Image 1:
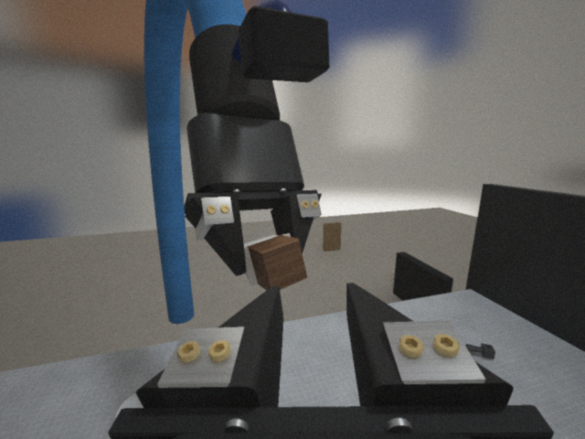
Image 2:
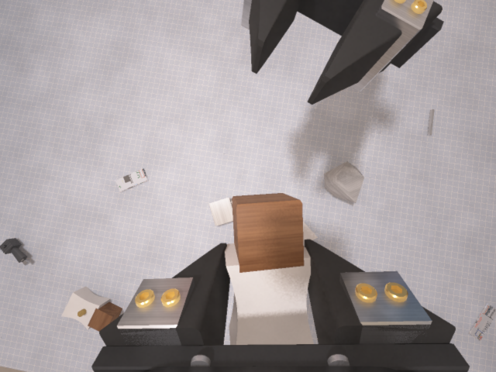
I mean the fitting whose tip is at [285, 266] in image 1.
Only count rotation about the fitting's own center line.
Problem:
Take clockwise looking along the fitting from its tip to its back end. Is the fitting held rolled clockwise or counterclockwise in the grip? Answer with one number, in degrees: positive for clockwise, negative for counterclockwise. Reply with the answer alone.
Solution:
-12
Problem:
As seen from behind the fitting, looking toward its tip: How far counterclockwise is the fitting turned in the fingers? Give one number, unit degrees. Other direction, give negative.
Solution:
-12
